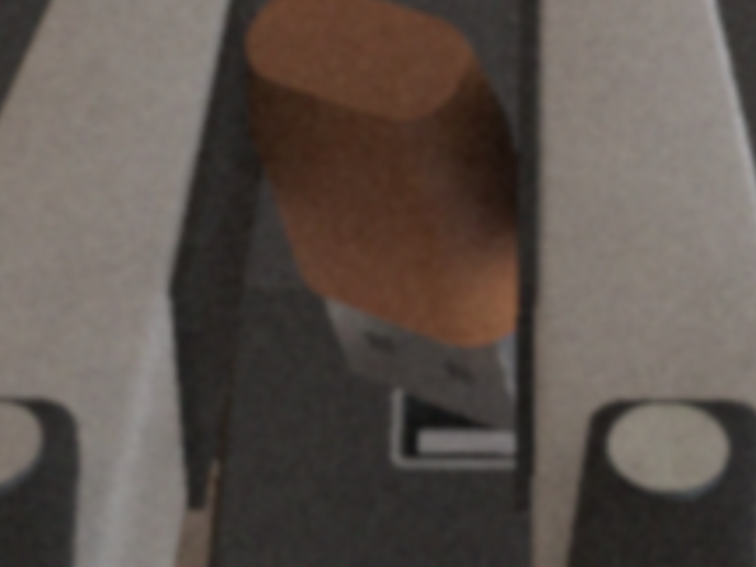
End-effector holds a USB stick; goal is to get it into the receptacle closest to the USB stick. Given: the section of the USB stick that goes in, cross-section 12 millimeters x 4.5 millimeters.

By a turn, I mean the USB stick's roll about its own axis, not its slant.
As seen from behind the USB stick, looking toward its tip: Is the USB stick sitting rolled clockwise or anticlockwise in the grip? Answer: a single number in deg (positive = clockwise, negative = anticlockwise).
+25
